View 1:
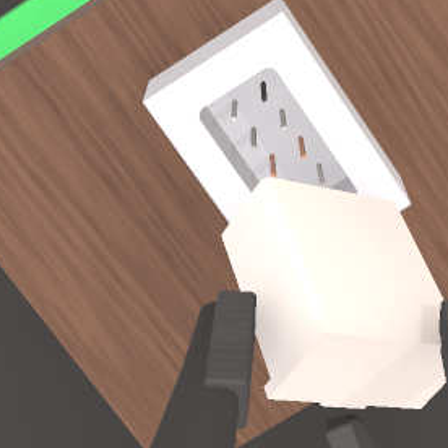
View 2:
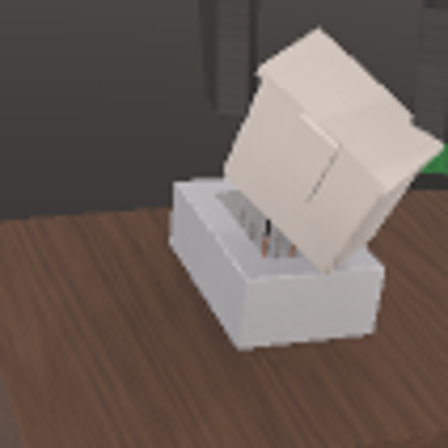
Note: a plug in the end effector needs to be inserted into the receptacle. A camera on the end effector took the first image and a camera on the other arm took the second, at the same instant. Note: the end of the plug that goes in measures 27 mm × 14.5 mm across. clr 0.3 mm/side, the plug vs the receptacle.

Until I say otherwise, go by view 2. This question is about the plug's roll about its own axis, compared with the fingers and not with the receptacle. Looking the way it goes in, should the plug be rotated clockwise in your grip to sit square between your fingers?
No
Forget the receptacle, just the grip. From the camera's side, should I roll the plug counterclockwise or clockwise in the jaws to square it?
counterclockwise
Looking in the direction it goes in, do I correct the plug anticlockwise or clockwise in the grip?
anticlockwise
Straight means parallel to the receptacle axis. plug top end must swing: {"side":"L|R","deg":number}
{"side":"L","deg":13}
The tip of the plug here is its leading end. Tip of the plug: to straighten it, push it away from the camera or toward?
Toward
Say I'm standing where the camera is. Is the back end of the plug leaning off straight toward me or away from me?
Toward
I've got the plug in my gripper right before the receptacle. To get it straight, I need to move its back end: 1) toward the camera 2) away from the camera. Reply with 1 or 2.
2
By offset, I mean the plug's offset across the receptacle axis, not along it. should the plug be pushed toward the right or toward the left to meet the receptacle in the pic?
toward the left
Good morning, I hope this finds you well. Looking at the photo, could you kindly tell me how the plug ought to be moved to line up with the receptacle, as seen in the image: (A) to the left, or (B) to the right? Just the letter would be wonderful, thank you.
A
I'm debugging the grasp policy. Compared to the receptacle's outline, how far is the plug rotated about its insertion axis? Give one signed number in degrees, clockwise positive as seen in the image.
-30°
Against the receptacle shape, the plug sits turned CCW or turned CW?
CCW
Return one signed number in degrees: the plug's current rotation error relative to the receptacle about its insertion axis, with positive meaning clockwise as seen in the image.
-30
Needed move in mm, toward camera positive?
-8.4 mm
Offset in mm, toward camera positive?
8.4 mm
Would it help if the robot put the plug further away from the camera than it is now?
Yes
